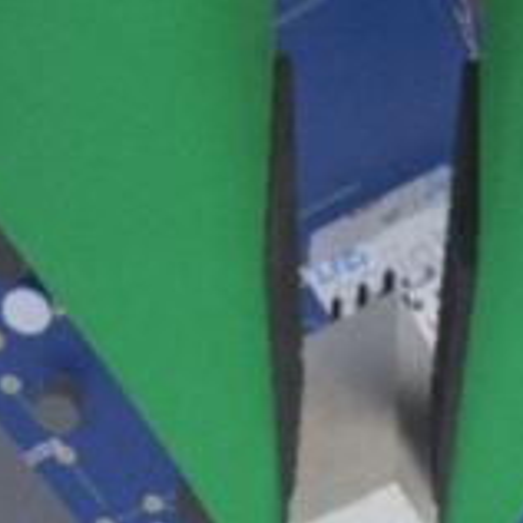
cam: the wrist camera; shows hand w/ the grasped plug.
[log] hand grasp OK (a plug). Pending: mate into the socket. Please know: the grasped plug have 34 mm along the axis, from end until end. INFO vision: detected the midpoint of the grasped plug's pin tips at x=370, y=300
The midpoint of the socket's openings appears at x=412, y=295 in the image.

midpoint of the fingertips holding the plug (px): x=364, y=475
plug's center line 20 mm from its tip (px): x=366, y=430
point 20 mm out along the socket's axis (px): x=413, y=406
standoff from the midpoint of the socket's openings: 19 mm
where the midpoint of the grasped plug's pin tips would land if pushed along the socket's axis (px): x=373, y=198
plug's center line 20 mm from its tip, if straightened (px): x=366, y=430

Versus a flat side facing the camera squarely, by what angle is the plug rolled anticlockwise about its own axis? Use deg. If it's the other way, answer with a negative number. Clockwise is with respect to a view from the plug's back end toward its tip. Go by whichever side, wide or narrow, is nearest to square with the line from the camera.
32

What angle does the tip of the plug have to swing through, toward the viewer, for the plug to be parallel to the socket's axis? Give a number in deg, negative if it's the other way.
0

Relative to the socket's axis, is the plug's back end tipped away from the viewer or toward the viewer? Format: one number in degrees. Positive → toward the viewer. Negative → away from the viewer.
0

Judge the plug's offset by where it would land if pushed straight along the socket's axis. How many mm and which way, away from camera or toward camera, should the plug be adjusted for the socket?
10 mm away from the camera.

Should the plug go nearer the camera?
No

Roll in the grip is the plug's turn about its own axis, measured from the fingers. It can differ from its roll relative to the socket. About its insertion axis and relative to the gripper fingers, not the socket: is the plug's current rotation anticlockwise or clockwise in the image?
anticlockwise

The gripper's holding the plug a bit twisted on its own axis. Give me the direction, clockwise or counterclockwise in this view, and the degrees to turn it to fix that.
Clockwise, 32°
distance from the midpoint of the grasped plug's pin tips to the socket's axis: 10 mm
